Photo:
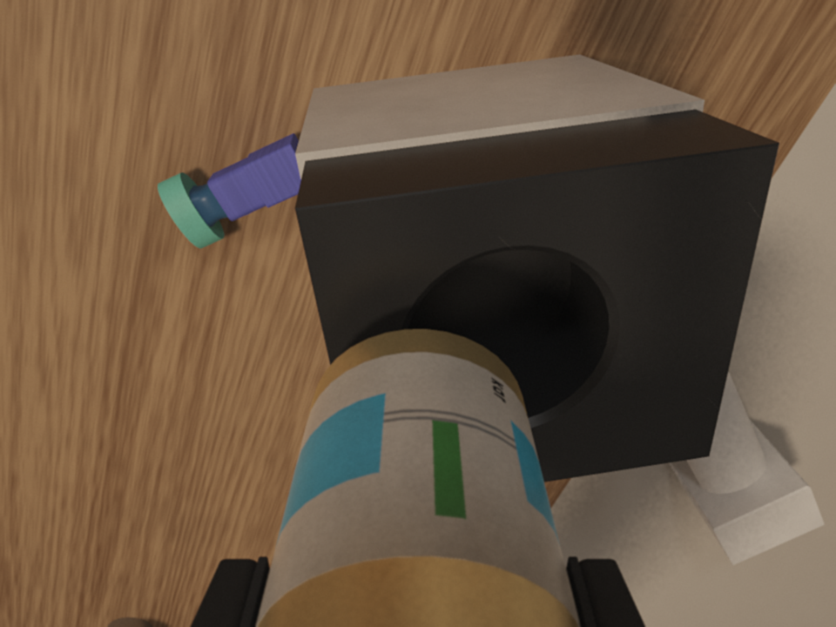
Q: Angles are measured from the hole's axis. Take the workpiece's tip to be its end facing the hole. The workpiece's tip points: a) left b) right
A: b
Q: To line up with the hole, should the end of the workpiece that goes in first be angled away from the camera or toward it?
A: toward
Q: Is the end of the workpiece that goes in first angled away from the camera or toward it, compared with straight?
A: away
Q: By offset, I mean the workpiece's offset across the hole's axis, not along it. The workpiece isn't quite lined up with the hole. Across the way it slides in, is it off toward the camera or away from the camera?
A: away
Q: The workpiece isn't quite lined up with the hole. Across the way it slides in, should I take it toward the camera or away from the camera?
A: toward
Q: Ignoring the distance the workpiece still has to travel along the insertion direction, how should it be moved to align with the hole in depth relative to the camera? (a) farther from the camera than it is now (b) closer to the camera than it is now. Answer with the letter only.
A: b
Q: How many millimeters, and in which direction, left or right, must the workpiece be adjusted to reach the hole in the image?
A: 26.0 mm, right
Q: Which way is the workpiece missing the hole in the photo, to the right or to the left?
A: It's missing it to the left.
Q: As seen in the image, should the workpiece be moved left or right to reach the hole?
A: Right
